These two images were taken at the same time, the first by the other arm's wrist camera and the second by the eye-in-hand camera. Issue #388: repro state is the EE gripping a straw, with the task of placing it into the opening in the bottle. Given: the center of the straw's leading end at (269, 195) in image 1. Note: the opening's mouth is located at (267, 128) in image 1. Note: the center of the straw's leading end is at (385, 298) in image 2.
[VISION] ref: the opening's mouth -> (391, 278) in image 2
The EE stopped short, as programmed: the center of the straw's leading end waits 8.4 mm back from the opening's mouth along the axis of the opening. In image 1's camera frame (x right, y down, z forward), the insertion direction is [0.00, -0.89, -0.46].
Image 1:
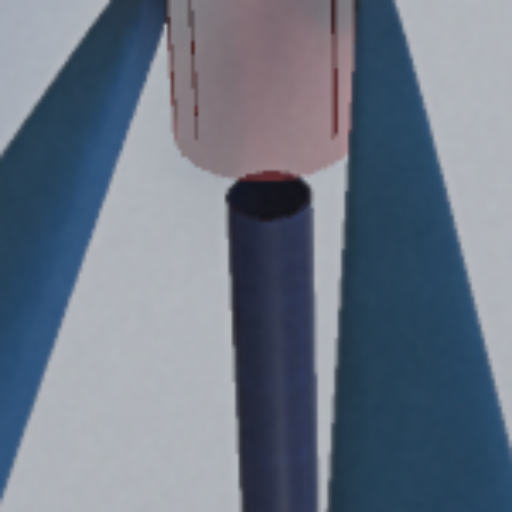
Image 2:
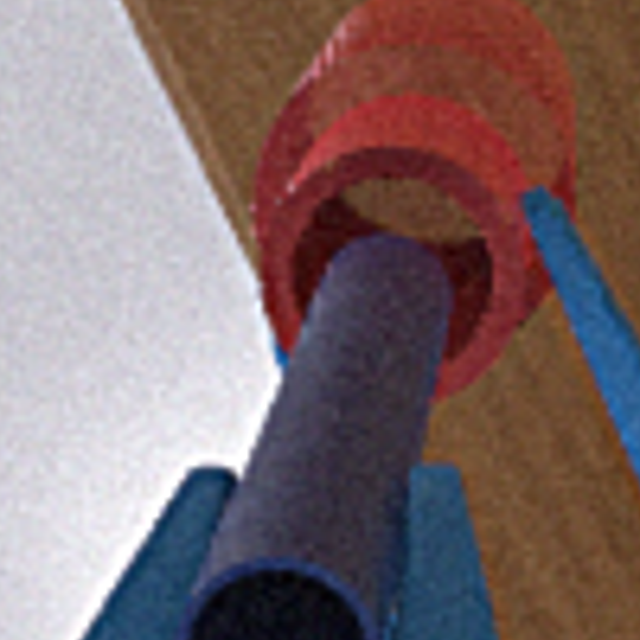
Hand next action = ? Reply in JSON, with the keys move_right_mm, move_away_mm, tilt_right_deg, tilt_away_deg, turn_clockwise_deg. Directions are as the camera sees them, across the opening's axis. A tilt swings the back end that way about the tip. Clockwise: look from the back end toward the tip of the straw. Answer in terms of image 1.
{"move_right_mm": 0.0, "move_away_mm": 0.0, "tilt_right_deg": 0, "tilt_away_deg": 0, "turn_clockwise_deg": 0}

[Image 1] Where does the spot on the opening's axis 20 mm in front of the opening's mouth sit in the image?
(272, 284)

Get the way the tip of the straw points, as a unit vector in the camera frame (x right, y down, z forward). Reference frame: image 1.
[0.00, -0.89, -0.46]

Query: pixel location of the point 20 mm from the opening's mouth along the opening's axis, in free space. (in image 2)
(376, 330)

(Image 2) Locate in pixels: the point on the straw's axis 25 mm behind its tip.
(364, 370)

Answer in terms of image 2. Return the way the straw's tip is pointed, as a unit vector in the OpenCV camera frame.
[0.02, -0.20, 0.98]

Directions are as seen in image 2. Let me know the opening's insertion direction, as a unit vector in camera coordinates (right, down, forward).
[0.02, -0.20, 0.98]

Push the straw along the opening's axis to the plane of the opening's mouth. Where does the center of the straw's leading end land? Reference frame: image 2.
(391, 278)

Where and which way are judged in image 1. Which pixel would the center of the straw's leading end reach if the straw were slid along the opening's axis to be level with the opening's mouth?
(267, 128)
